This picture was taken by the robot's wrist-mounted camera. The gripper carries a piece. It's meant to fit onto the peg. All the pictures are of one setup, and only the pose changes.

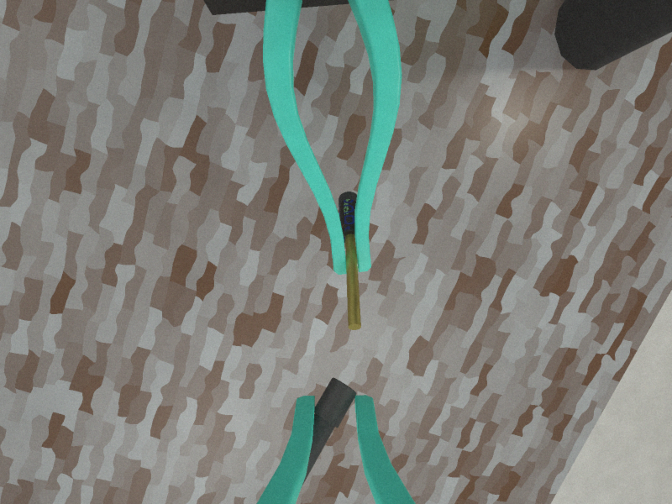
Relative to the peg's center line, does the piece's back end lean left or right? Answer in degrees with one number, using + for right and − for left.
-32.7
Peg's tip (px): [354, 327]
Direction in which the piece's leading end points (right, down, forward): [0.52, -0.77, 0.36]

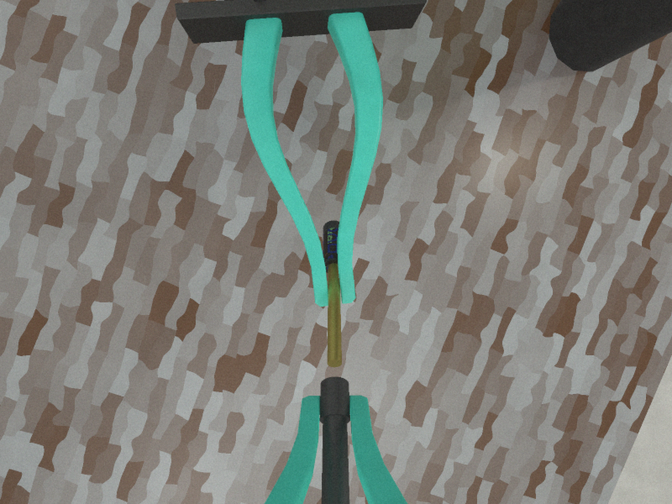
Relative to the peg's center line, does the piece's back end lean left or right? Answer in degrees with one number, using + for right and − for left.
0.0
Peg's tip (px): [334, 363]
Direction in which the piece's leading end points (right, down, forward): [-0.01, -0.69, 0.73]
